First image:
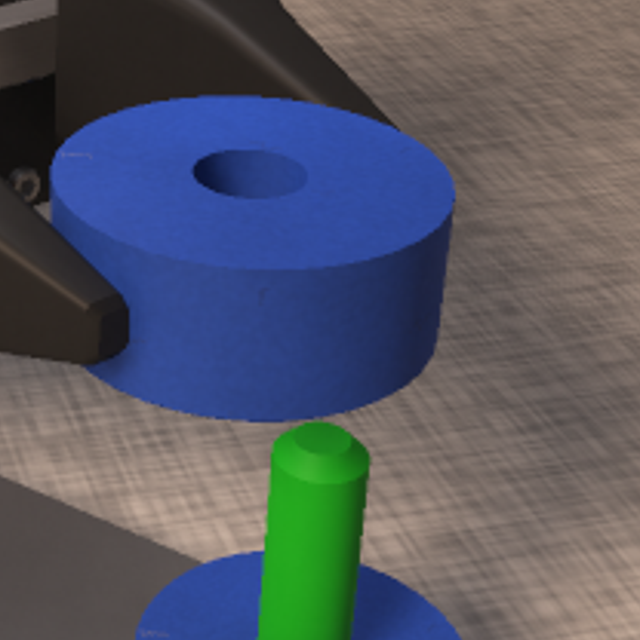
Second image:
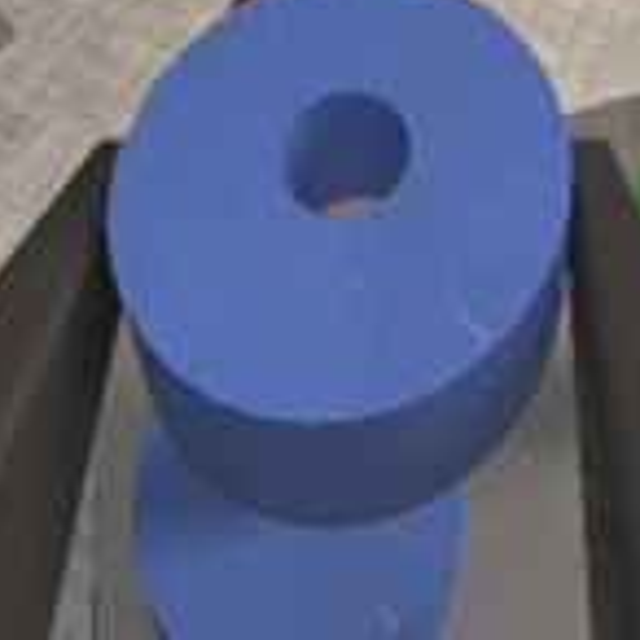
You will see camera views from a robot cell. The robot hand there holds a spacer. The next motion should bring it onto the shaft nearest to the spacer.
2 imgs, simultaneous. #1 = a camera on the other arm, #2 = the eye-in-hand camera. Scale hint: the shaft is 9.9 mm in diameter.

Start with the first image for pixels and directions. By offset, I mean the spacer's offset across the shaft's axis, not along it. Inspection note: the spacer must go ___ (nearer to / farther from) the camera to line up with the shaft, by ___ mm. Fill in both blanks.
Farther from, 3.4 mm
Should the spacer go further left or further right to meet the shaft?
right
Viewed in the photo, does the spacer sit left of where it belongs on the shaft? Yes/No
Yes
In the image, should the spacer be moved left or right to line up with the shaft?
Right
